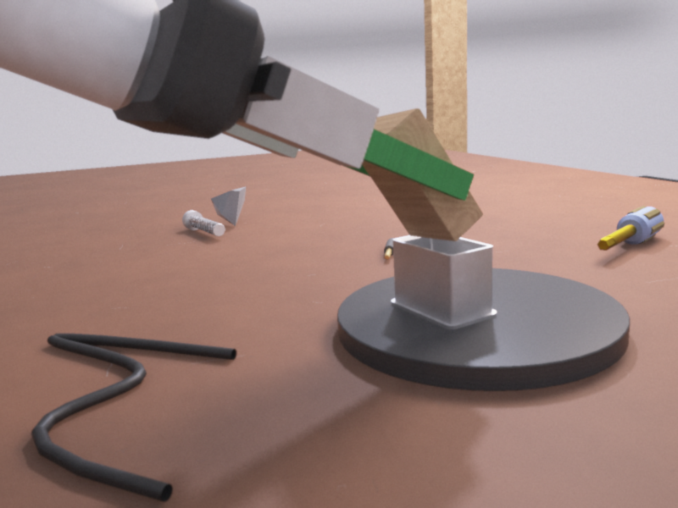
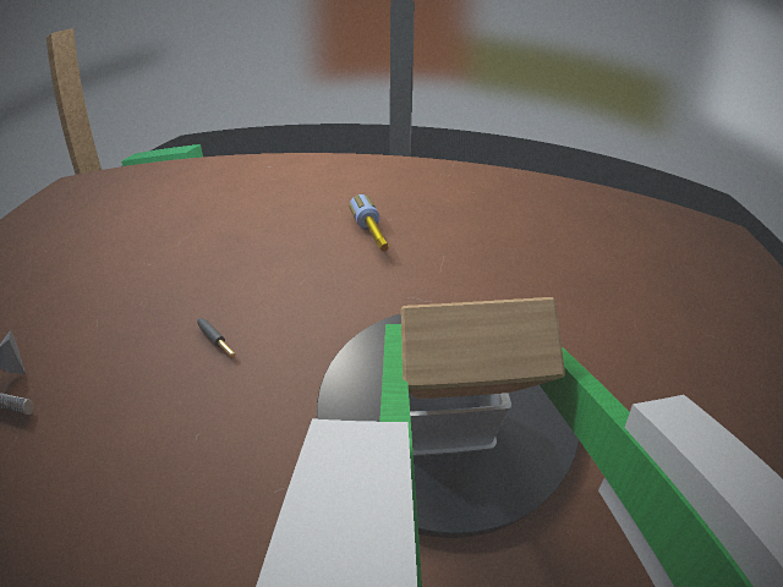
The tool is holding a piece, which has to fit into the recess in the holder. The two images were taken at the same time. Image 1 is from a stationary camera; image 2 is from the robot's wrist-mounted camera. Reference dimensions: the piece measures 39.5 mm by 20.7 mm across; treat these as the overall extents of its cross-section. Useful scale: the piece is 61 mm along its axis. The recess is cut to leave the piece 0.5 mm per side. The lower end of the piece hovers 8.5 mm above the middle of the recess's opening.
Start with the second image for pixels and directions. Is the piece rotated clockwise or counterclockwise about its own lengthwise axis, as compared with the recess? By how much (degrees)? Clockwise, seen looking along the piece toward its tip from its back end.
3° clockwise

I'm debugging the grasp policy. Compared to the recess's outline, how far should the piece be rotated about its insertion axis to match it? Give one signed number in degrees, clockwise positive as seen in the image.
-3°

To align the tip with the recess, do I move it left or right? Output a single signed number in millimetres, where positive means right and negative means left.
-2.6

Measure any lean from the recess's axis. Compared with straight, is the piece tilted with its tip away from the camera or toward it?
It's tilted with its tip away from the camera.

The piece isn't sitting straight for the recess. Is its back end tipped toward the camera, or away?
Toward

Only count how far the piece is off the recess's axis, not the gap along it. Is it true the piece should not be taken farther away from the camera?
Yes
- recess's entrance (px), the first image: [440, 242]
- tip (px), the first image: [445, 226]
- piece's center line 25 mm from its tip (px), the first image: [420, 186]
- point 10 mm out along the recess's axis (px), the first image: [440, 223]
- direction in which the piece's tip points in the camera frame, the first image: [0.55, 0.76, 0.35]
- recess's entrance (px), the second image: [452, 385]
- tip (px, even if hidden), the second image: [462, 371]
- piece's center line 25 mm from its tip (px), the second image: [469, 362]
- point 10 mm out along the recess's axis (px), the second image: [456, 370]
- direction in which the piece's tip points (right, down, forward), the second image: [0.11, 0.33, 0.94]
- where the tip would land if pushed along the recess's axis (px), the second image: [459, 383]
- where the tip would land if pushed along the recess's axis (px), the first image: [445, 243]
